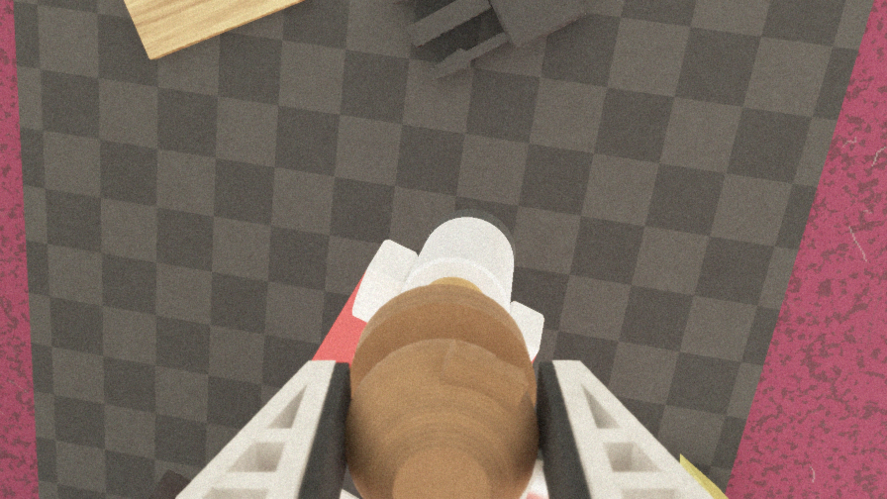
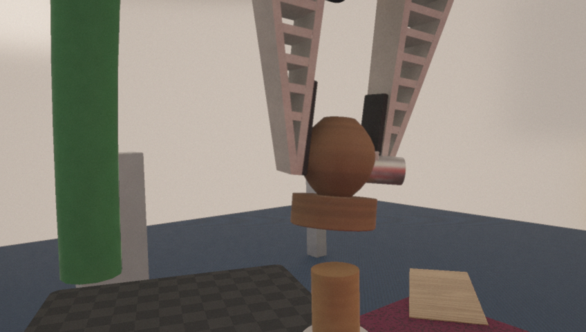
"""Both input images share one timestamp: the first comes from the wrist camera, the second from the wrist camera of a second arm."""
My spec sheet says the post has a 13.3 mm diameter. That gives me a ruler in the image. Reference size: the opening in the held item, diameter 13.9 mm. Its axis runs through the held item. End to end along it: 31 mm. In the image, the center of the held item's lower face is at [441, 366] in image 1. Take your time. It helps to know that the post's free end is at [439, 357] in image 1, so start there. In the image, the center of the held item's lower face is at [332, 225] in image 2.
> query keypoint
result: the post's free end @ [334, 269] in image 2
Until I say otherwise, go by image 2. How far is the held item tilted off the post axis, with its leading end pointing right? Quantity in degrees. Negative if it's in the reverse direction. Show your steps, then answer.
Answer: Leading end at [332, 225]
30 mm back along its center line: [339, 120]
If it were straight, that would be at [330, 119]
The difference has a component of 8.6 px right
At about 3.55 px/mm, that's 8.6 / 3.55 = 2.4 mm
Its tail end leans asin(2.4 / 30) = 5° that way, so its leading end points left
Final answer: -5
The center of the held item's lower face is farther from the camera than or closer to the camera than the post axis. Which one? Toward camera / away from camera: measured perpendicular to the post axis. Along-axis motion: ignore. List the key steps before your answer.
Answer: Image 2: leading end at [332, 225], post at [334, 269]
Image 1: leading end at [441, 366], post at [439, 357]
Let g be the gap along the axis, d the offset away from image 2's camera, and s the offset to the right in image 2
s ≈ -0.5 mm
In image 2 it looks 12.1 mm out along the axis: 0.95 g + 0.31 d = 12.1
In image 1 it looks 1.1 mm out along the axis: 0.45 g - 0.86 d + 0.25 s = 1.1
Solving: g = 11.3 mm, d = 4.5 mm
Final answer: Farther
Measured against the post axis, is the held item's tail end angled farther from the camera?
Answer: Yes
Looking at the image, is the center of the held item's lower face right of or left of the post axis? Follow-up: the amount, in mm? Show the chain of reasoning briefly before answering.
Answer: Leading end at [332, 225], post at [334, 269]
Gap along the axis ≈ 11.3 mm
Pushed straight on, it lands at [333, 264]
Its miss has a component of 1.8 px left
Scale that way ≈ 3.57 px/mm
Offset = 1.8 / 3.57 = 0.5 mm
Final answer: Left, 0.5 mm
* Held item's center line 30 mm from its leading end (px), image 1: [441, 489]
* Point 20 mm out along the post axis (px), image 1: [419, 423]
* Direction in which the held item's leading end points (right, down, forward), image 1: [0.00, -0.26, 0.97]
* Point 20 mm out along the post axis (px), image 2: [333, 197]
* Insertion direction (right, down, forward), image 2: [0.02, 1.00, 0.07]
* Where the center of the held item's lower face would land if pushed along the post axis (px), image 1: [451, 333]
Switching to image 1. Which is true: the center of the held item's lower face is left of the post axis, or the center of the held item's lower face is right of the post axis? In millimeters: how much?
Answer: Right, 0.8 mm
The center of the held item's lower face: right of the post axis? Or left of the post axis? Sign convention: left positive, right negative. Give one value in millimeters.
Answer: -0.8
